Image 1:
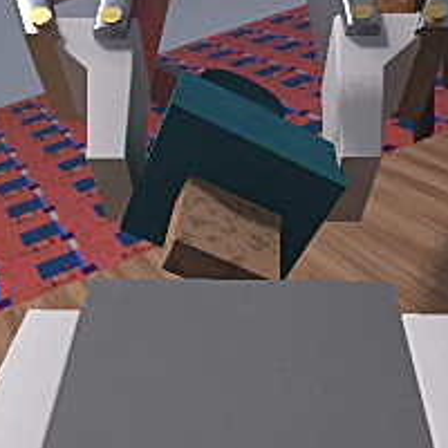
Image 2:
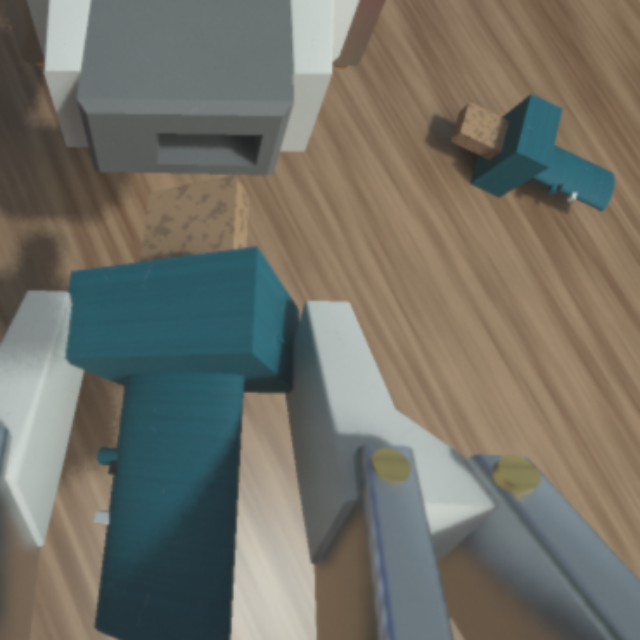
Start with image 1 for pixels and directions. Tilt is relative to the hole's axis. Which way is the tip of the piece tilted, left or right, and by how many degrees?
Left, 3 degrees
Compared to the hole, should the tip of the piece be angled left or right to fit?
Right.
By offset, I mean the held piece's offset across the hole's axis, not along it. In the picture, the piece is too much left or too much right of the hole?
Too much right
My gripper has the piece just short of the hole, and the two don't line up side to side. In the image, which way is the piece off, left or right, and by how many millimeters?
Right, 2 mm
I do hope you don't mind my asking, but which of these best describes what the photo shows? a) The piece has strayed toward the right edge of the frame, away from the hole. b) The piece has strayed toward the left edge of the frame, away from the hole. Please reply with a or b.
a
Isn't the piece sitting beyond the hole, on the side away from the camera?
No
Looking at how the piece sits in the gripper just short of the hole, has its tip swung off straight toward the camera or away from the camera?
Its tip has swung 2° toward the camera.
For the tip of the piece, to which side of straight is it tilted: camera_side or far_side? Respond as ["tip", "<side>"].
["tip", "camera_side"]
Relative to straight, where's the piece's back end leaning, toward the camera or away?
It's leaning away from the camera.
